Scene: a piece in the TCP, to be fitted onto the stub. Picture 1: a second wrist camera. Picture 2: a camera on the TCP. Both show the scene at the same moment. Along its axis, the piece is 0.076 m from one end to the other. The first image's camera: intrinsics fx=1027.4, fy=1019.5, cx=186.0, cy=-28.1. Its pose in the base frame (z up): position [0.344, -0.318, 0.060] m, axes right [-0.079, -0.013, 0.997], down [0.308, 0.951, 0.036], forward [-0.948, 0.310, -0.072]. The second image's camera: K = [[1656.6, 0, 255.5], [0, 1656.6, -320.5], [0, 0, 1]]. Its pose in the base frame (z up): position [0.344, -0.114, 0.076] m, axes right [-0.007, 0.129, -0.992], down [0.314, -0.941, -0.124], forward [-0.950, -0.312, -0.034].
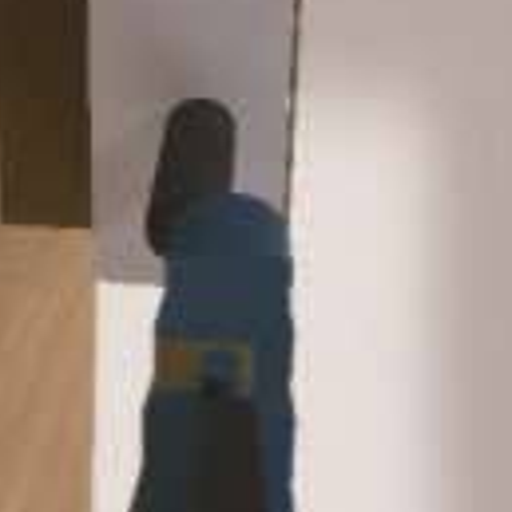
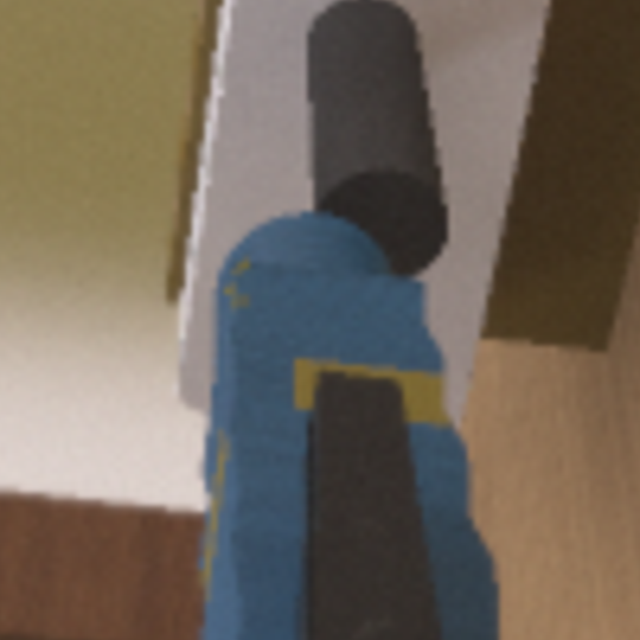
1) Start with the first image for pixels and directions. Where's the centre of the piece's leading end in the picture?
(231, 236)
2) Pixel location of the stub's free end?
(186, 230)
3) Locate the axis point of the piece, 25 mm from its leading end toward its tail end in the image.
(224, 362)
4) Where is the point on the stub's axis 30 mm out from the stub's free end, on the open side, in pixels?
(169, 345)
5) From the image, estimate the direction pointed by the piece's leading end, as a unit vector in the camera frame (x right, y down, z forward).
[0.08, -0.48, 0.87]
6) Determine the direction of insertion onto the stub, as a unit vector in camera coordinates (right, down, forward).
[0.08, -0.31, 0.95]
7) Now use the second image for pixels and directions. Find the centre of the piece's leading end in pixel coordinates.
(305, 297)
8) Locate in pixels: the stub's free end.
(381, 227)
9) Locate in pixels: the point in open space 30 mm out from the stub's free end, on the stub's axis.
(403, 437)
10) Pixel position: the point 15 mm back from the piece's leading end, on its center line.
(313, 376)
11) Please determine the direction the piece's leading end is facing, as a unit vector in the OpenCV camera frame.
[-0.02, -0.13, 0.99]
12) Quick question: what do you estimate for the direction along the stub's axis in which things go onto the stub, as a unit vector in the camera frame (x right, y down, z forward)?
[0.01, -0.31, 0.95]
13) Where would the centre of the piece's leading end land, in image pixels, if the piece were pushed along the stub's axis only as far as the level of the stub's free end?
(304, 251)
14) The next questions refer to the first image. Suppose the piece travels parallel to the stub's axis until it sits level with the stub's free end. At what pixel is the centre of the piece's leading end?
(233, 211)
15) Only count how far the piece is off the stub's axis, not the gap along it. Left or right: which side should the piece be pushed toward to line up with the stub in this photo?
left
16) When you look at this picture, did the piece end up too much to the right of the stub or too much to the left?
right
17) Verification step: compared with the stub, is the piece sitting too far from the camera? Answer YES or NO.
NO
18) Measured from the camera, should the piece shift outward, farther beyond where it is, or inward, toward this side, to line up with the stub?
Outward
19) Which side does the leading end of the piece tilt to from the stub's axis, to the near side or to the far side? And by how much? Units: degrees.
near side, 11°
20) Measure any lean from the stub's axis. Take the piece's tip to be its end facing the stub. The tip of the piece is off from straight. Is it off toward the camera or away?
toward
